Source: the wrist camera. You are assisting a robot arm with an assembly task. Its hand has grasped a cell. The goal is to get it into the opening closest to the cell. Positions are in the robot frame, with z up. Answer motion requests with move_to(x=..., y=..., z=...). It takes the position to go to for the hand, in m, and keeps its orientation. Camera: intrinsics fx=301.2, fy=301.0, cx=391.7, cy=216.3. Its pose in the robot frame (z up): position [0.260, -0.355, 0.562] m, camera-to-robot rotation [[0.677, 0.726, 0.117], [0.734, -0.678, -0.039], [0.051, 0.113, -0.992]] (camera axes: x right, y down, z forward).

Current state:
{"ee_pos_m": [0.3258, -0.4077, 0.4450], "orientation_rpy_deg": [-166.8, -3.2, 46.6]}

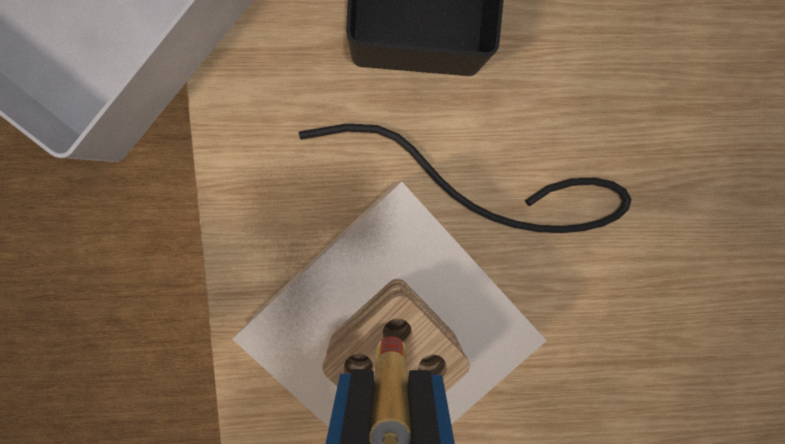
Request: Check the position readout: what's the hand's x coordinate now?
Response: 0.3258

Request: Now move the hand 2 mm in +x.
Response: move_to(x=0.3278, y=-0.4077, z=0.4450)

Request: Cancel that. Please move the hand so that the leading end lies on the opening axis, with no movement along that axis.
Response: move_to(x=0.3317, y=-0.4070, z=0.4450)
